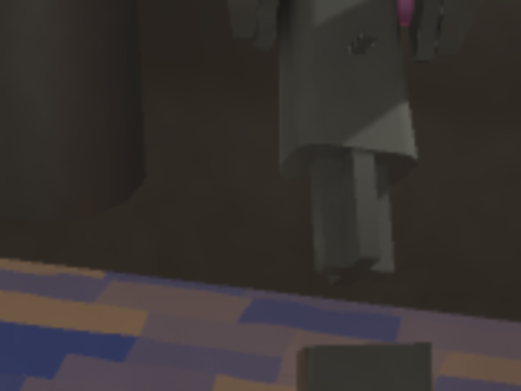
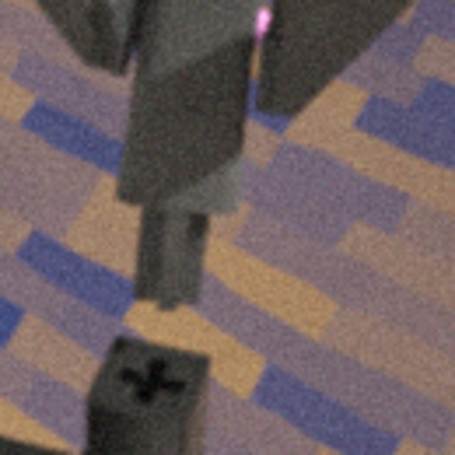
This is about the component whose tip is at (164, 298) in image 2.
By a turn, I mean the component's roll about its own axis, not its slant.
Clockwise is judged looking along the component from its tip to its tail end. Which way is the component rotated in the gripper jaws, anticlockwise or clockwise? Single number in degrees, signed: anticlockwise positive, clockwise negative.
-16
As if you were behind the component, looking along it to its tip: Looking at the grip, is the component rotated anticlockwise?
yes
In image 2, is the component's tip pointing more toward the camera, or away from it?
away
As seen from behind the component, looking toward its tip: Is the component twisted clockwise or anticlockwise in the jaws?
anticlockwise
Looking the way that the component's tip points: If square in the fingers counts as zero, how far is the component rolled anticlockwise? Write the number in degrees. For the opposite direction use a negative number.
16
